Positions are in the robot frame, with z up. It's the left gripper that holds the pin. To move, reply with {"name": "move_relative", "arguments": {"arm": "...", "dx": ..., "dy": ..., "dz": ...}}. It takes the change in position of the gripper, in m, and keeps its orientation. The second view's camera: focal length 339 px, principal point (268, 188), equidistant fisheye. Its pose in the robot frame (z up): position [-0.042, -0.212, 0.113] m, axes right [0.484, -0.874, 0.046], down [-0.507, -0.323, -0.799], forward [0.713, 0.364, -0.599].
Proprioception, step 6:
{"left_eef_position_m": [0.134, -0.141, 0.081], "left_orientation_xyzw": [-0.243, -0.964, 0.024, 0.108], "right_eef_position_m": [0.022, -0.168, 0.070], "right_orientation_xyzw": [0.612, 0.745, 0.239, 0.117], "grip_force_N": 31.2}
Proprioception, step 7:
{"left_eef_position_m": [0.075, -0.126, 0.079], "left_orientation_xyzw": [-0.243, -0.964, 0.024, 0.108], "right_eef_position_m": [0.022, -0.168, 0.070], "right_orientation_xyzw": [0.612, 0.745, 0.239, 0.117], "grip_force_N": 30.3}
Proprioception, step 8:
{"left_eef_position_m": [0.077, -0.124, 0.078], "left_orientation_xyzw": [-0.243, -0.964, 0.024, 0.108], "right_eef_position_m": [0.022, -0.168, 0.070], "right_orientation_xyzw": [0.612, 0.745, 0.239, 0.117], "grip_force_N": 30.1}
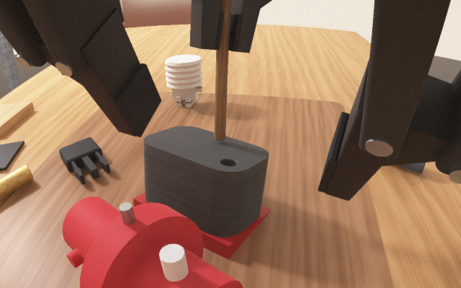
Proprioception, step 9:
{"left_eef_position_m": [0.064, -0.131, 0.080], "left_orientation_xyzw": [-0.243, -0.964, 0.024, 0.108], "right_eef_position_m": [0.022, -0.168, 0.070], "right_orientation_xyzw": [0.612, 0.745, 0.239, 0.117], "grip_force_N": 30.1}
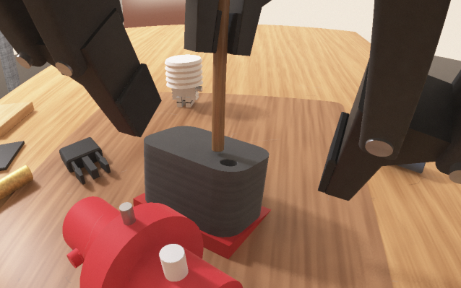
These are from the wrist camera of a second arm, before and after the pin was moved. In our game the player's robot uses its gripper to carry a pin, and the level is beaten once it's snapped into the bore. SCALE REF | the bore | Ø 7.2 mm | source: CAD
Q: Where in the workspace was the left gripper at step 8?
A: [0.077, -0.124, 0.078]
